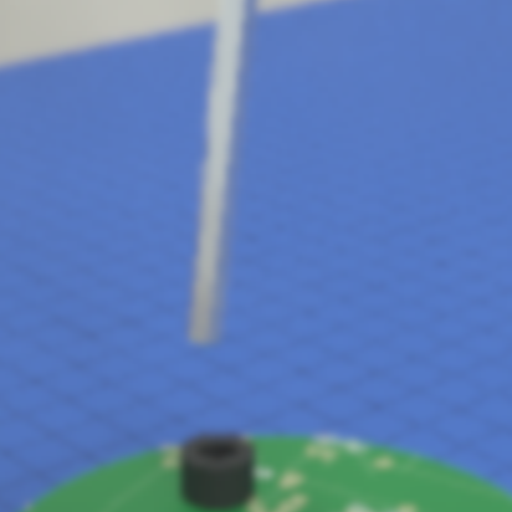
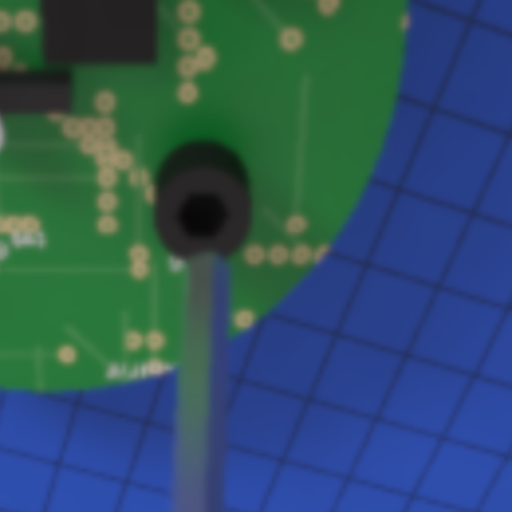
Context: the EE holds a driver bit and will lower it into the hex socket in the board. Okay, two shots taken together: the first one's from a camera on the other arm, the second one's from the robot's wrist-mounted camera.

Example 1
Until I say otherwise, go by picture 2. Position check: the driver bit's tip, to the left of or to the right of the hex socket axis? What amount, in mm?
0 mm
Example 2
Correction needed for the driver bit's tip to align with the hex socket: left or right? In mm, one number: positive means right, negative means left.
0
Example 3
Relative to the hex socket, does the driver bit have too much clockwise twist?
No.
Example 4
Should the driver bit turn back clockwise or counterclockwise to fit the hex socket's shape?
clockwise
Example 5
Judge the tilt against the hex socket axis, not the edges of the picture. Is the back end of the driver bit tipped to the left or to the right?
left
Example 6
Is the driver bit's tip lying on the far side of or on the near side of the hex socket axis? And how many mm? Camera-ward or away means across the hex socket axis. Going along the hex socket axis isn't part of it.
3 mm to the near side
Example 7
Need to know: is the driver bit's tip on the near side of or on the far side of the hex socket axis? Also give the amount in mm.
3 mm to the near side
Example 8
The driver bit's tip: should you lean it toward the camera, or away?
away
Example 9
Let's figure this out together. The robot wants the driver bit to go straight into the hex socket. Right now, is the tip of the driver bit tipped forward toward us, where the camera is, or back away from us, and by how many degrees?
Forward toward us, 8 degrees.
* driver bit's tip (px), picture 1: [202, 339]
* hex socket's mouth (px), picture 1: [217, 449]
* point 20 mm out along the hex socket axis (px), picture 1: [215, 302]
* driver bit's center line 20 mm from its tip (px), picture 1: [220, 178]
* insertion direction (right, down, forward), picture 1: [0.02, 0.92, 0.39]
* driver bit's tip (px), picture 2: [207, 270]
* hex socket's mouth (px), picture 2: [202, 217]
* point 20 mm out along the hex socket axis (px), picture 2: [207, 322]
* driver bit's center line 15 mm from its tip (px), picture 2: [202, 381]
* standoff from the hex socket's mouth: 16 mm
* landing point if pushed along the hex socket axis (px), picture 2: [203, 187]
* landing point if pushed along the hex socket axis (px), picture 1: [204, 458]
